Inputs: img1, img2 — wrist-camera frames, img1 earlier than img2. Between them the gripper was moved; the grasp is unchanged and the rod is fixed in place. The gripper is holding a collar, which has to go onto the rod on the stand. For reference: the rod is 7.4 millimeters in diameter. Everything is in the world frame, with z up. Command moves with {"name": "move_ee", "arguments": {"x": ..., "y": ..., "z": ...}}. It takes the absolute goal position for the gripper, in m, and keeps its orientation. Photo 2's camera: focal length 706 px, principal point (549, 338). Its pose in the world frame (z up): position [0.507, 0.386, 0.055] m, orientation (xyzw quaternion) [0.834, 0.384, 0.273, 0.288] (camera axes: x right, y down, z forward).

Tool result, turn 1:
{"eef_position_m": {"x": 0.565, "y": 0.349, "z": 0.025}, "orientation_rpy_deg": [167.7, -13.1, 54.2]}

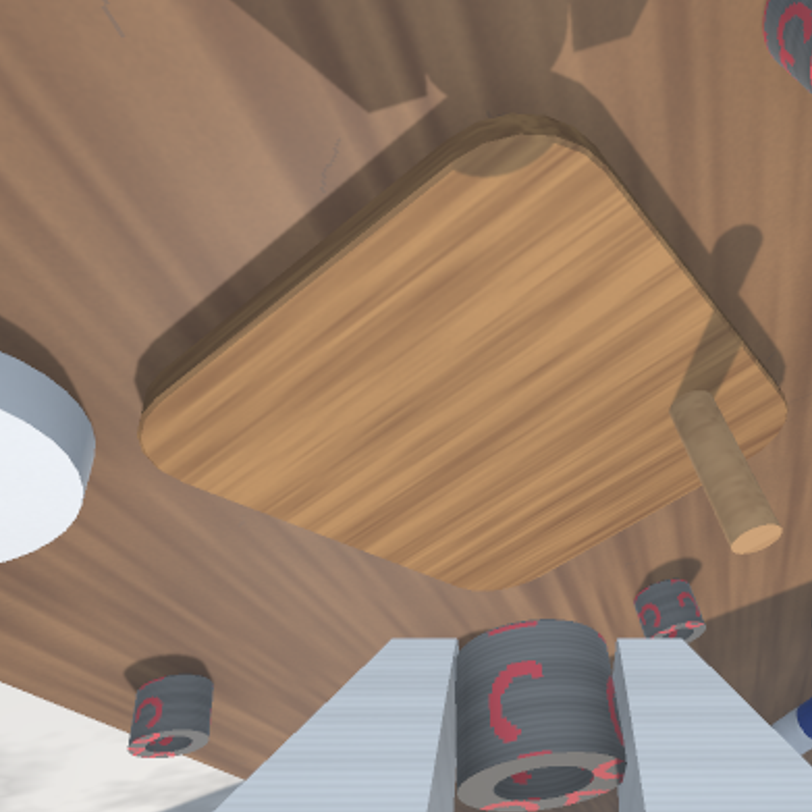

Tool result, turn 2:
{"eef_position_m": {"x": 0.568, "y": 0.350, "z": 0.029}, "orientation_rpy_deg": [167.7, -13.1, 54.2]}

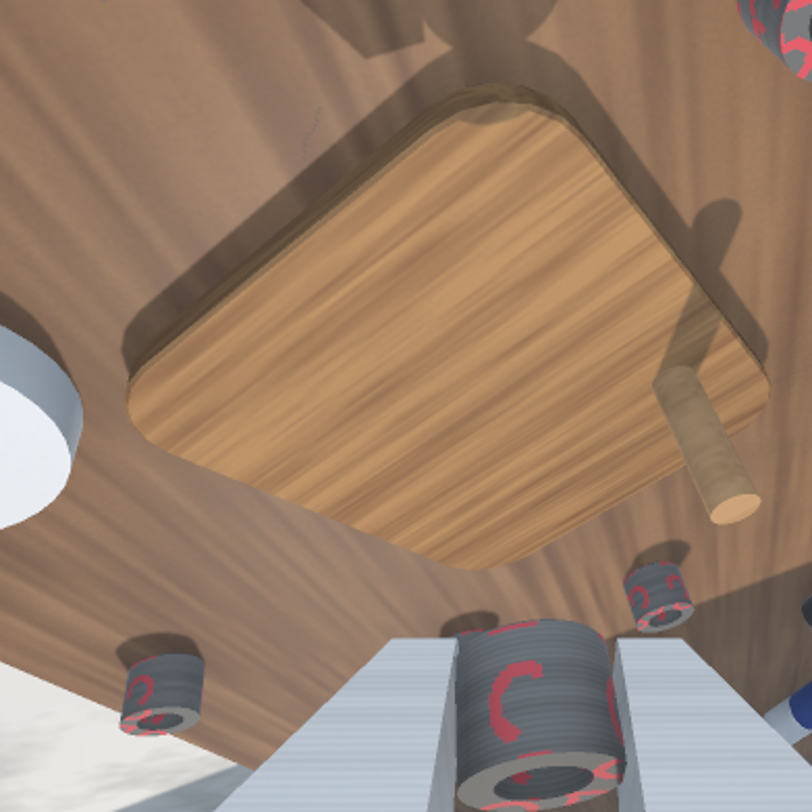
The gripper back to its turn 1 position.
{"name": "move_ee", "arguments": {"x": 0.565, "y": 0.349, "z": 0.025}}
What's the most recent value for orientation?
[167.7, -13.1, 54.2]
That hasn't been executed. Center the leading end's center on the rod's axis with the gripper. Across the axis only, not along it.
{"name": "move_ee", "arguments": {"x": 0.600, "y": 0.367, "z": 0.029}}
